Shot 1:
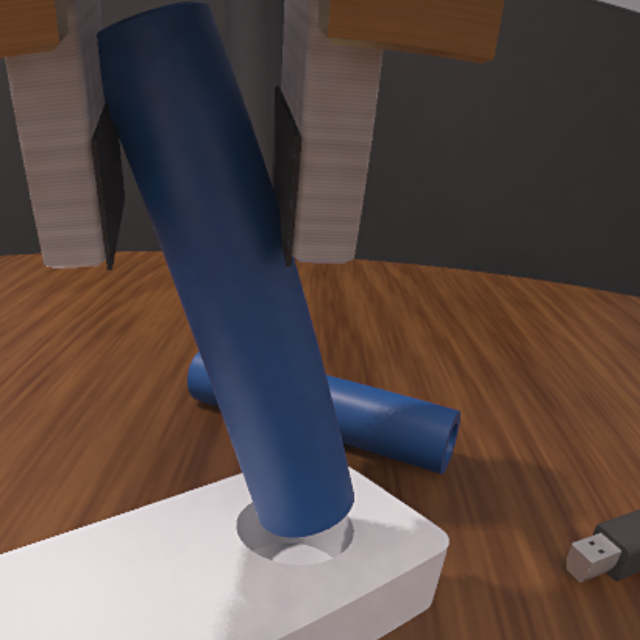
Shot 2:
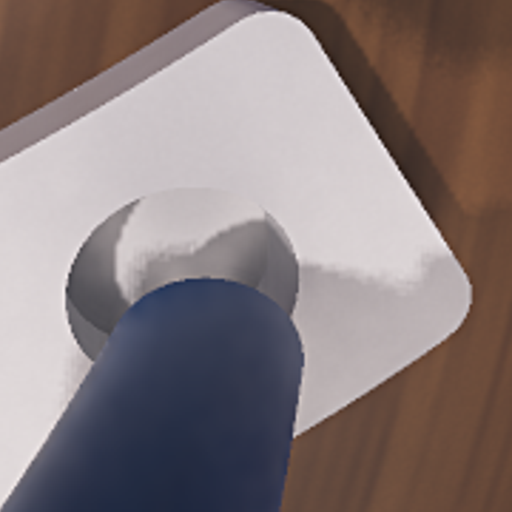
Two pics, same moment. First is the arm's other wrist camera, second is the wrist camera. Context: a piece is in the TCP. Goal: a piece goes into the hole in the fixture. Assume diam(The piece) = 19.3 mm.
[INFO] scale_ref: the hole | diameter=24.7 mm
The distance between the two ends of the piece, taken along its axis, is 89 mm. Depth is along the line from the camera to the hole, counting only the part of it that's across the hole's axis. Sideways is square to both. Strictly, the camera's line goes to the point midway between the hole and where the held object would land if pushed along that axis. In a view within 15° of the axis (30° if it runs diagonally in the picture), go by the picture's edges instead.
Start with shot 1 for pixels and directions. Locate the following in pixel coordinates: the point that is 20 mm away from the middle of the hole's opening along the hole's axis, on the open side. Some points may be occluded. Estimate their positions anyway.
(302, 441)
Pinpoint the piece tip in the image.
(305, 503)
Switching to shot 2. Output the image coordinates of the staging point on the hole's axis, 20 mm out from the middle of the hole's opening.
(218, 364)
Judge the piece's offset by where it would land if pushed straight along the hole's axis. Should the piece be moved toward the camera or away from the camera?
toward the camera
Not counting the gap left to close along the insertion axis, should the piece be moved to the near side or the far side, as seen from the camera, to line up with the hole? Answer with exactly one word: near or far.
near
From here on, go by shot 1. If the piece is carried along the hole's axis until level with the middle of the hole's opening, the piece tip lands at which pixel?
(302, 540)
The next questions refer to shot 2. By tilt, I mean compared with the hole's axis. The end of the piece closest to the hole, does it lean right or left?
It leans right.
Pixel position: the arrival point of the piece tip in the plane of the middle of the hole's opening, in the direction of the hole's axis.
(190, 330)
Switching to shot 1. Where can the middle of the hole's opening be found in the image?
(295, 526)
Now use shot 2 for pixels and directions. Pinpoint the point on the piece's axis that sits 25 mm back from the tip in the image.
(159, 481)
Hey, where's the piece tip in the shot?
(204, 362)
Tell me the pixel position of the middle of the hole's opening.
(183, 292)
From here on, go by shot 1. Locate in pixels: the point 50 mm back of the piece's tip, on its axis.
(229, 255)
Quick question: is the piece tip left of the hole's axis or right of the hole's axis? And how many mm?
Right, 1.7 mm
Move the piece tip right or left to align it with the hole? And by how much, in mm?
Left, 1.7 mm
